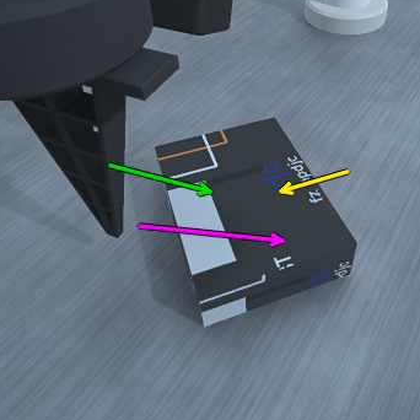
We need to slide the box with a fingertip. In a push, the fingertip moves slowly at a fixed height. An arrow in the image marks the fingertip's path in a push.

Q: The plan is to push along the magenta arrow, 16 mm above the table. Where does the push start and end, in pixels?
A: From (139, 225) to (282, 240)

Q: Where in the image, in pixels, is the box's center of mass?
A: (244, 205)

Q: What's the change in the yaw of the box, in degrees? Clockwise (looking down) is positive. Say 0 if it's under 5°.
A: -41
